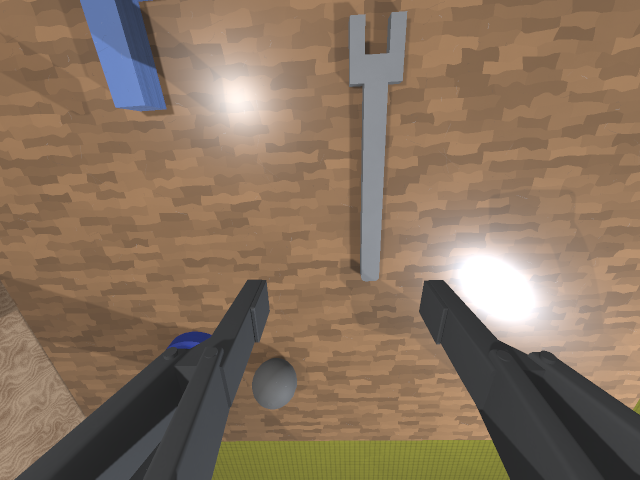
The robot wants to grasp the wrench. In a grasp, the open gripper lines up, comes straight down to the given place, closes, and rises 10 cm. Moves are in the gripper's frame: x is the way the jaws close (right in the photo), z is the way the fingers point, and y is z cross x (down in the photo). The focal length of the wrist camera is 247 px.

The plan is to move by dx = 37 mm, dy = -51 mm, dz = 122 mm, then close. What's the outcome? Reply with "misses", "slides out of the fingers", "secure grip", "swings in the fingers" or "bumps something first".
secure grip

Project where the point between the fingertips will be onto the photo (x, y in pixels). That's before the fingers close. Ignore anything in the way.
(375, 177)

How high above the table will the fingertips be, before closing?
7 mm
